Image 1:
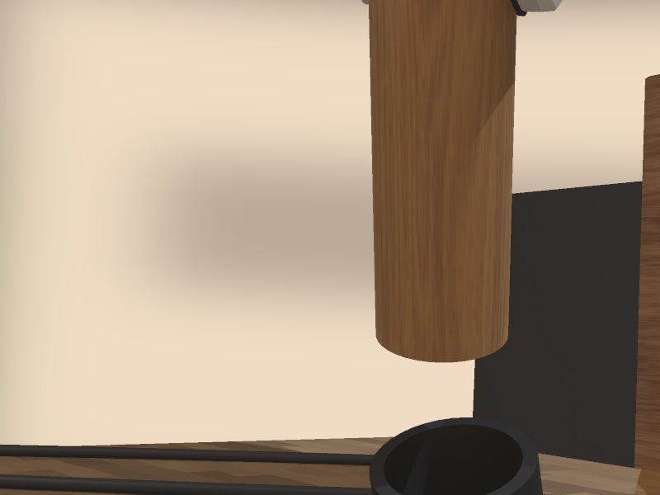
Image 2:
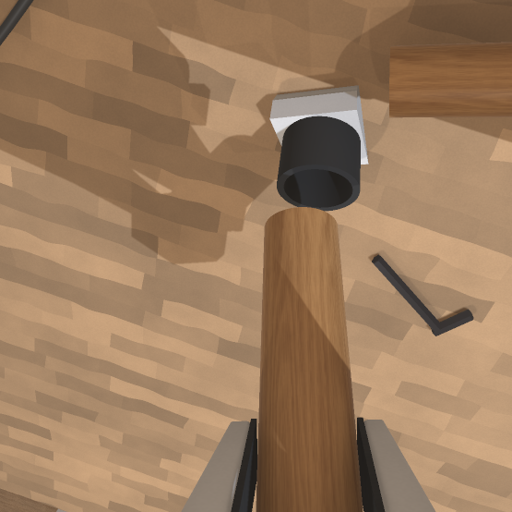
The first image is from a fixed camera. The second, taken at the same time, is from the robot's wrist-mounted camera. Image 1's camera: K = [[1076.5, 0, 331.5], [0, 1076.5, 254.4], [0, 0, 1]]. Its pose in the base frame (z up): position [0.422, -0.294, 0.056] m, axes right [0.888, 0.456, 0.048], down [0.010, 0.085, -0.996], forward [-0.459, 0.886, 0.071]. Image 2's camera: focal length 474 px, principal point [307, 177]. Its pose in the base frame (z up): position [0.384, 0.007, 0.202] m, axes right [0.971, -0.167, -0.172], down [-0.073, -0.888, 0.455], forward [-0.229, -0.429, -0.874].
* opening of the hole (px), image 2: [318, 189]
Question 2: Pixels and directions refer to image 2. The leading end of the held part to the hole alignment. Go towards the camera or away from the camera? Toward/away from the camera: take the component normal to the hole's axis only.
away
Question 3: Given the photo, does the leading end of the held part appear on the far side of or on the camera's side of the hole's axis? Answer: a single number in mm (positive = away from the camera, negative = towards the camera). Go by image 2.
-9
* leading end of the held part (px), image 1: [441, 333]
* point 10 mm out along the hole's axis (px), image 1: [445, 419]
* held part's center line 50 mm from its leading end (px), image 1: [442, 94]
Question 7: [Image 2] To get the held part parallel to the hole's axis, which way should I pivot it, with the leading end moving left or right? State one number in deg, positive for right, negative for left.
6
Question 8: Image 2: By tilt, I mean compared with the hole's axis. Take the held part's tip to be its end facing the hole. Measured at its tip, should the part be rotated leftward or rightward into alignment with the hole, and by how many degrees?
Rightward, 6°
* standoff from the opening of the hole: 24 mm
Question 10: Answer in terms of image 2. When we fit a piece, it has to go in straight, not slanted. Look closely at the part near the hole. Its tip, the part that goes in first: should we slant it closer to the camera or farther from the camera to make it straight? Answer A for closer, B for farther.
A
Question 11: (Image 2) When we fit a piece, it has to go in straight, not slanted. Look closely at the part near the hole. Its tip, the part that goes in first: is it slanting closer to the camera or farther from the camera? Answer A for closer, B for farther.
B
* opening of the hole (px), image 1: [452, 461]
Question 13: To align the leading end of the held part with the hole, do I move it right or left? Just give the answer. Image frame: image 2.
right
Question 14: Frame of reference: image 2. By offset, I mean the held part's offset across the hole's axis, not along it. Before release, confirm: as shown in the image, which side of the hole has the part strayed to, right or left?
Left
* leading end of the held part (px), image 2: [301, 228]
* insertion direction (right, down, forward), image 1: [0.17, 0.92, 0.35]
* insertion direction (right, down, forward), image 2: [0.07, -0.82, 0.57]
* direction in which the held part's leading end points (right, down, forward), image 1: [0.03, 0.93, 0.36]
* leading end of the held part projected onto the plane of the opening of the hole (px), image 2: [306, 175]
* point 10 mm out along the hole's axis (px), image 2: [316, 210]
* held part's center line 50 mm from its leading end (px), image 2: [305, 366]
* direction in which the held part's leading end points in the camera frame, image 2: [-0.03, -0.77, 0.64]
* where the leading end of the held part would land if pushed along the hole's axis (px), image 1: [456, 433]
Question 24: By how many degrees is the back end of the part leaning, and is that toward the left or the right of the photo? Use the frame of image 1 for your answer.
8°, toward the right.
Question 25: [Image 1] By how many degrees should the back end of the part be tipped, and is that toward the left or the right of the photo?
8°, toward the left.
